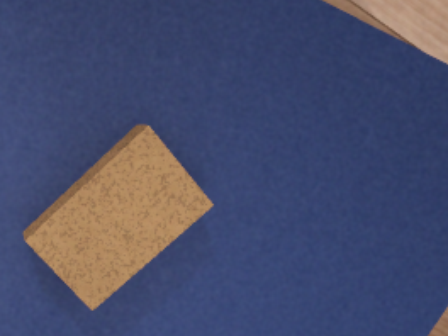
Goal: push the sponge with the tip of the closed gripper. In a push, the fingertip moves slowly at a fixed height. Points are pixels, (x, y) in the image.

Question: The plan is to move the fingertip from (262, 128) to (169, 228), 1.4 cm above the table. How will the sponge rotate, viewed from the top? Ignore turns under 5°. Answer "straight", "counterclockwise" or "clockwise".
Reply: clockwise
